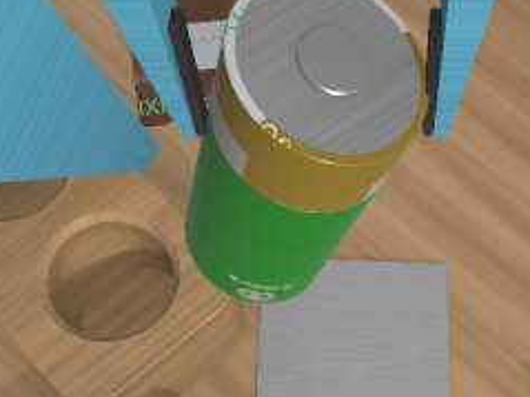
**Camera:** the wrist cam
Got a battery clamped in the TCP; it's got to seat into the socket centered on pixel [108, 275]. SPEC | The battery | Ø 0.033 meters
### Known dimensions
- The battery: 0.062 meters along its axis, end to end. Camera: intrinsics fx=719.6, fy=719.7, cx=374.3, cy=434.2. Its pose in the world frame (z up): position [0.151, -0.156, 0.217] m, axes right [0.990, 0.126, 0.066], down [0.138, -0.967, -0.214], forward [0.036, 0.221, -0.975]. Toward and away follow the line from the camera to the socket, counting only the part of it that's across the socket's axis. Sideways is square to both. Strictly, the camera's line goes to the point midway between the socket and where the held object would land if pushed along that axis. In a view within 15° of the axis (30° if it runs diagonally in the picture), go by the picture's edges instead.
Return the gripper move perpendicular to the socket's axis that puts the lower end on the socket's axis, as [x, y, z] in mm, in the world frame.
[-42.3, -2.9, 0.0]
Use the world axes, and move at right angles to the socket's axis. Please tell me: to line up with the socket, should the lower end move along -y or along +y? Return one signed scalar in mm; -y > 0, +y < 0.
2.9
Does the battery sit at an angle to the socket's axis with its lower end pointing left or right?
Left
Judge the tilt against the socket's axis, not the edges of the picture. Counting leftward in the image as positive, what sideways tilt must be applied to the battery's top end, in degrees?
14°
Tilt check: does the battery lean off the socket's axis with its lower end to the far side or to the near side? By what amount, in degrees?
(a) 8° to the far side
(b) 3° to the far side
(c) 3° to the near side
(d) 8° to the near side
a
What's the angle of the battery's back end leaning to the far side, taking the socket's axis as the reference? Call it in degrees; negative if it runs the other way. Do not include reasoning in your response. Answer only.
-8
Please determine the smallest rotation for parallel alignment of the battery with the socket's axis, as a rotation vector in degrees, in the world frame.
[1, -16, 0]
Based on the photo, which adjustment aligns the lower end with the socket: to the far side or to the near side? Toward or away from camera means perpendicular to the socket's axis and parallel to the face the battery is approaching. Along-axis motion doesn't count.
Far side
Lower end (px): (257, 235)
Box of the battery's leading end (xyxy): [184, 170, 325, 303]
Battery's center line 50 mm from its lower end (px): (313, 107)
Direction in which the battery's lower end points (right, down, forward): [-0.34, 0.18, 0.92]
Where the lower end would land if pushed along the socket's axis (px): (267, 288)
